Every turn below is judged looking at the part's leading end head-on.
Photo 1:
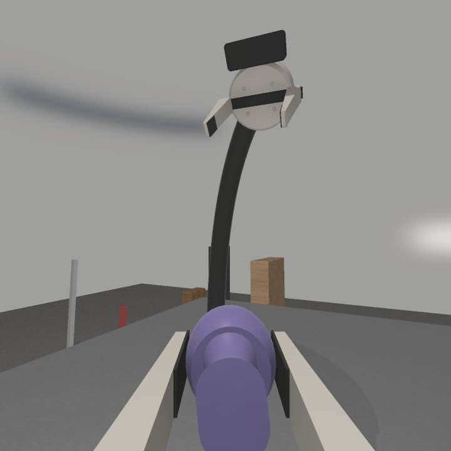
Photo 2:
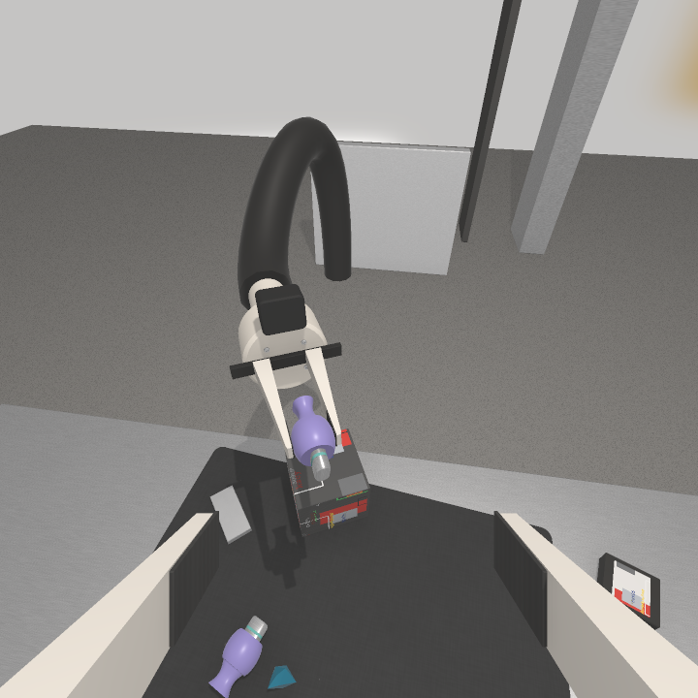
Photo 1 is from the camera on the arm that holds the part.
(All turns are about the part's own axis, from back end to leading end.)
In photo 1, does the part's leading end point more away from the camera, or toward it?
away

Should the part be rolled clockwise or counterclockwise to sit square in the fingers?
counterclockwise
